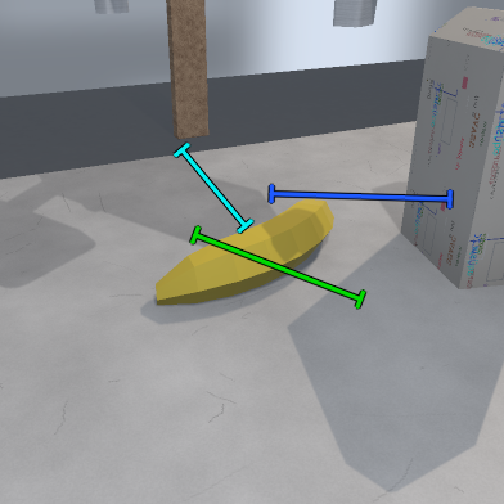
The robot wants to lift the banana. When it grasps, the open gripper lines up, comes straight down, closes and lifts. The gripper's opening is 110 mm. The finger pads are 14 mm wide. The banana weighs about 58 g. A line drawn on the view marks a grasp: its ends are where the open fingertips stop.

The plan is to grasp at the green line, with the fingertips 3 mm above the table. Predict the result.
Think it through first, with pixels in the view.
Open fingertips: (195, 235) and (360, 299)
Way in: clear.
The fingers overlap it by 23 mm from their tips.
Width at the pads: 30 mm
Once gripped, the pads press on it head-on.
Weight: about 58 g
Center of mass: (270, 245), 6 mm horizontally from the middle of where it's gripped
The pads can hold that.
Answer: It's held firmly, and lifts cleanly.
